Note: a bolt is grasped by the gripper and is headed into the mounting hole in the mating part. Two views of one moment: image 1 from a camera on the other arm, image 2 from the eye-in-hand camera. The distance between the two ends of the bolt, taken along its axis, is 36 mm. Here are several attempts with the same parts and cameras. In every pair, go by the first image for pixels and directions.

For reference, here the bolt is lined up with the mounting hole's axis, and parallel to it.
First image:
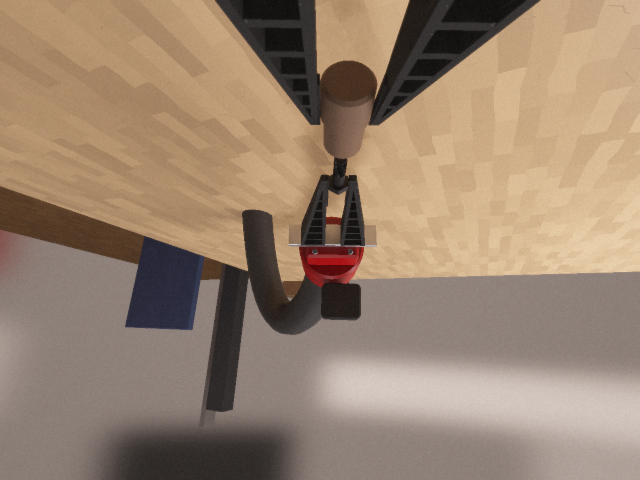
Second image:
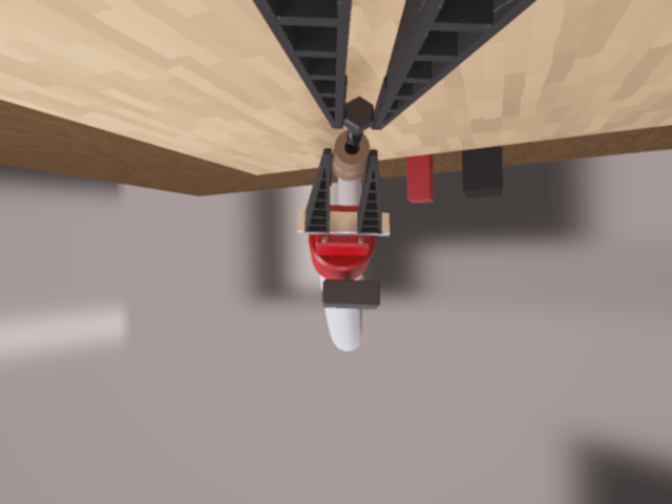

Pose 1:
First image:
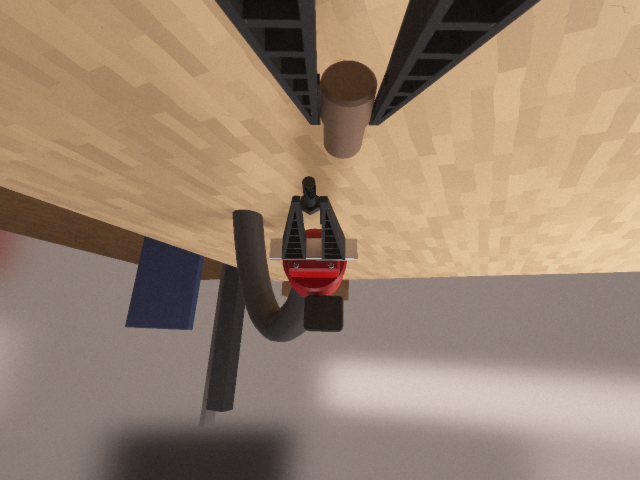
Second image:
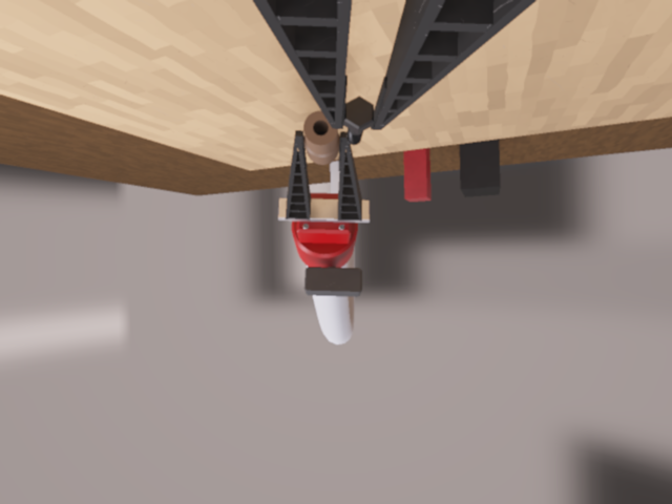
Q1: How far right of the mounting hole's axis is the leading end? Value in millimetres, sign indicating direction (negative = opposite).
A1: -18.1
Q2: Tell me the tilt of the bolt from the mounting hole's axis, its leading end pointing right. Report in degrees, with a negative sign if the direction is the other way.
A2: 0
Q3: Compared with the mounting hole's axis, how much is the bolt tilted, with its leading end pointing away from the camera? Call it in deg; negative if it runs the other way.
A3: 0
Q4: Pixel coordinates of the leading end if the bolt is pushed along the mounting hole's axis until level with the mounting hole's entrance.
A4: (307, 162)

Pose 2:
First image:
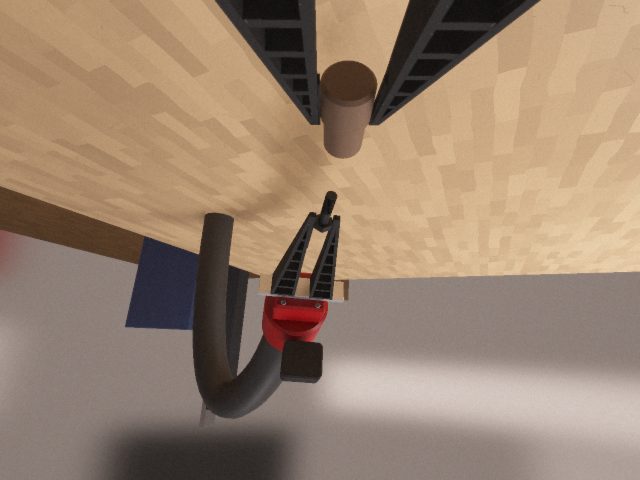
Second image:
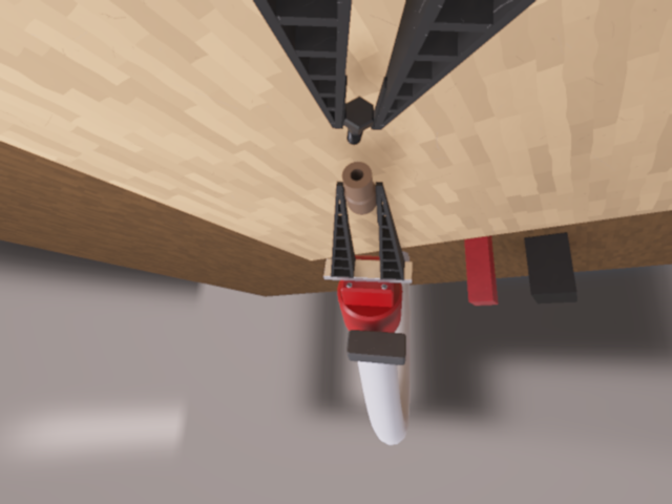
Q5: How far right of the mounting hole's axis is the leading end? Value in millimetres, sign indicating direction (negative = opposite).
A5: -3.5
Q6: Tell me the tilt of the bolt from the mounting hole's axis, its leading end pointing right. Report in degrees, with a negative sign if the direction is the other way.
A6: 9
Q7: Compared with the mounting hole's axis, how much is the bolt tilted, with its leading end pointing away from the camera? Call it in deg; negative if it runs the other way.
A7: 17
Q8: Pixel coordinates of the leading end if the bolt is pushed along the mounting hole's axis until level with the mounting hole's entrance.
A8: (334, 153)
